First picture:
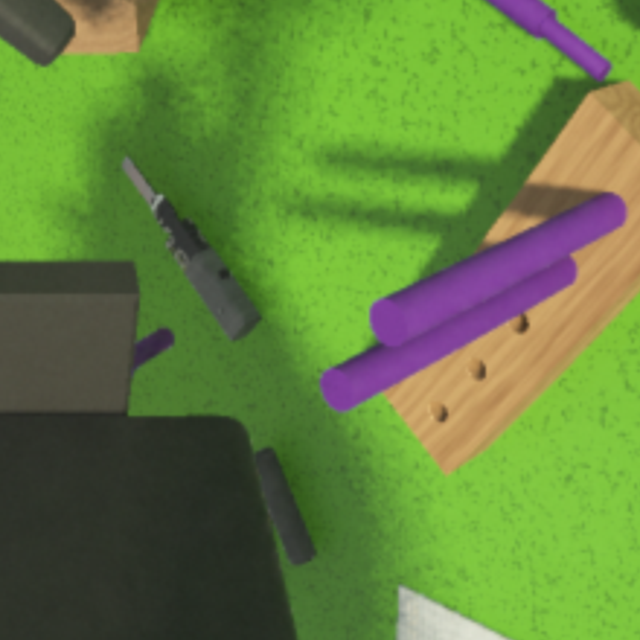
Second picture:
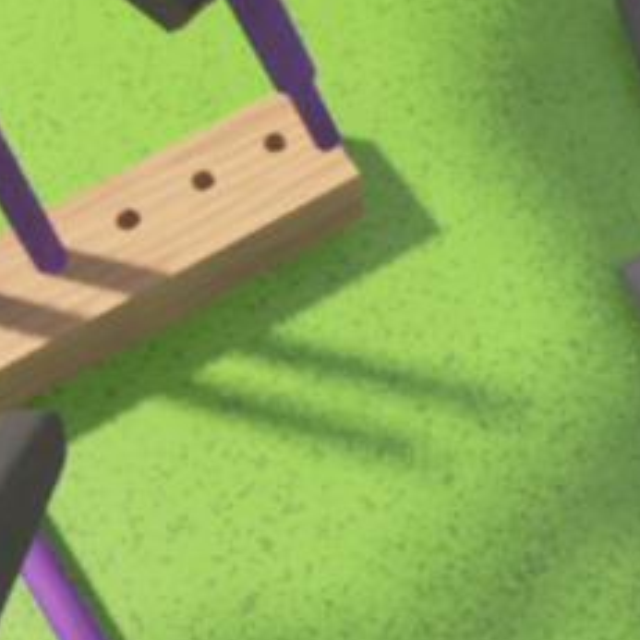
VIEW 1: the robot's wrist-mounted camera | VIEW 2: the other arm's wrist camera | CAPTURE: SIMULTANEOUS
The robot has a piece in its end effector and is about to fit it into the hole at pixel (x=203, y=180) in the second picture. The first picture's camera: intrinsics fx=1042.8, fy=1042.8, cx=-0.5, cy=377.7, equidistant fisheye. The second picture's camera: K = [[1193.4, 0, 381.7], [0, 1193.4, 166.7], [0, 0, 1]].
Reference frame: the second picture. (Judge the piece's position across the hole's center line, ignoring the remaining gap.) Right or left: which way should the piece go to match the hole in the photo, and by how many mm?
Left, 19.0 mm
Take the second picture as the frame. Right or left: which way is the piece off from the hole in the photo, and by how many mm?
Right, 19.0 mm
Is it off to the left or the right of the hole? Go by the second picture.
right
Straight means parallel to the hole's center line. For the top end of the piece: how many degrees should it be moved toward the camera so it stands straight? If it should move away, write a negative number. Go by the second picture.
+8.2°
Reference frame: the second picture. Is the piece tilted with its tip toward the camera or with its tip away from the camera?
It's tilted 8.2° with its tip toward the camera.
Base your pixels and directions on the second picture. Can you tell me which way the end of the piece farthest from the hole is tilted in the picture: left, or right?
Left
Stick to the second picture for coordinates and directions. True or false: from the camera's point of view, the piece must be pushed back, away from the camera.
True
